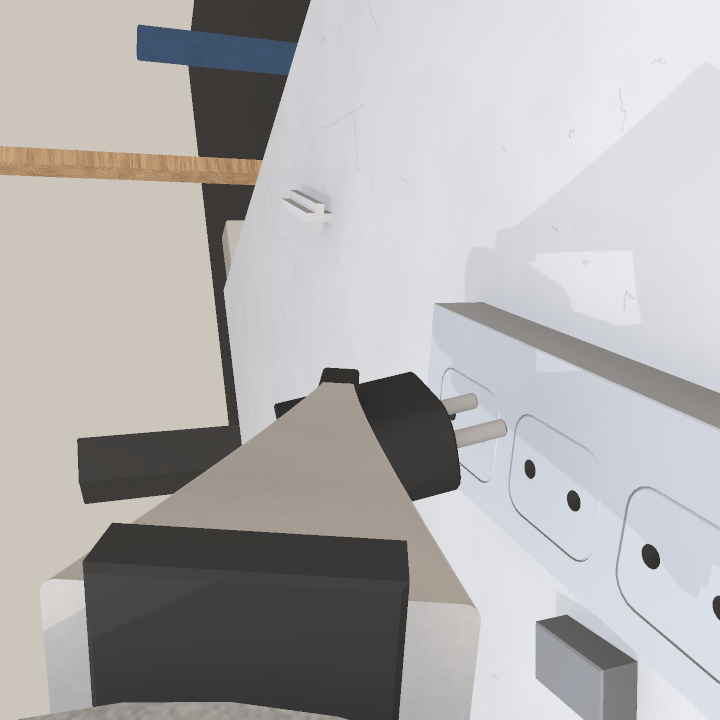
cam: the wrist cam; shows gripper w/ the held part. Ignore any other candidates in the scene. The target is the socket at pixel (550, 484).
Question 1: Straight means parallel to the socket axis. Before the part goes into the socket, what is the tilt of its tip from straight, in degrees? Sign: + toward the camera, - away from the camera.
+13°
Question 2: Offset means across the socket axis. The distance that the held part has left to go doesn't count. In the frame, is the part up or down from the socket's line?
It's up from the line in the frame.
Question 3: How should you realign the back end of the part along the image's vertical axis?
Tilt it up
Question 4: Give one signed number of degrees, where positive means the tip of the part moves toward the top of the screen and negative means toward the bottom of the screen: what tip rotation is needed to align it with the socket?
-8
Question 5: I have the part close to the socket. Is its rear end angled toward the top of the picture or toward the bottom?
Bottom
